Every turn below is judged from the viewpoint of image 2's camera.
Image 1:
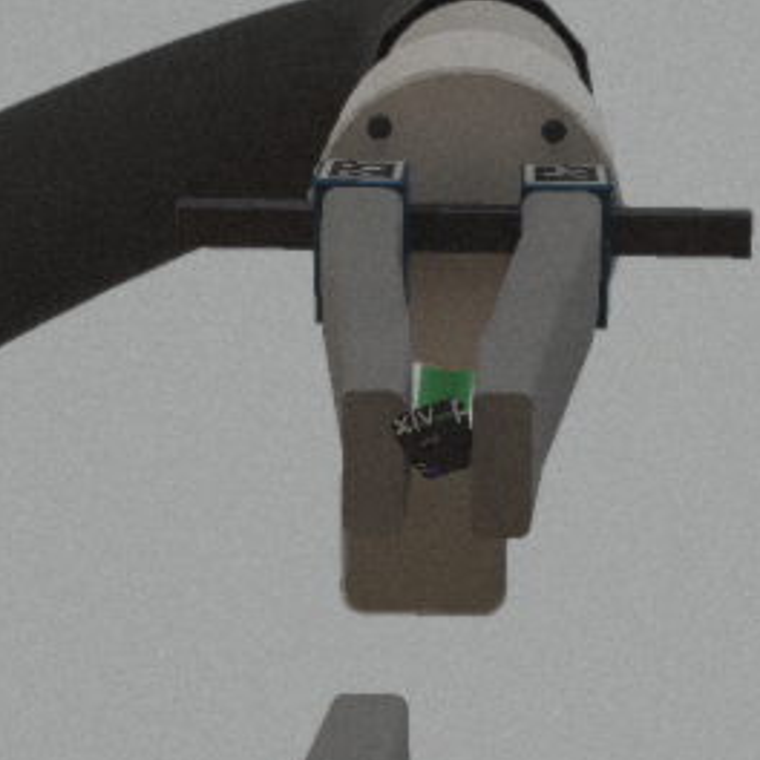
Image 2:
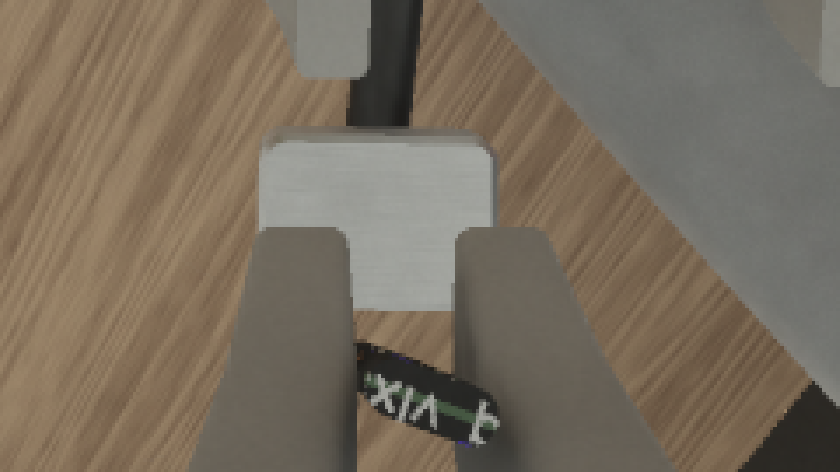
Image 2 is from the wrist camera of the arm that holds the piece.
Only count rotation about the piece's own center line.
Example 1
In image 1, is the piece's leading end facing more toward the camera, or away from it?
toward

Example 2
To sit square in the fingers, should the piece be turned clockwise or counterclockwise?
counterclockwise

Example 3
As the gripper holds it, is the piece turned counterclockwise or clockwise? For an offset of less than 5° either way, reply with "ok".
clockwise
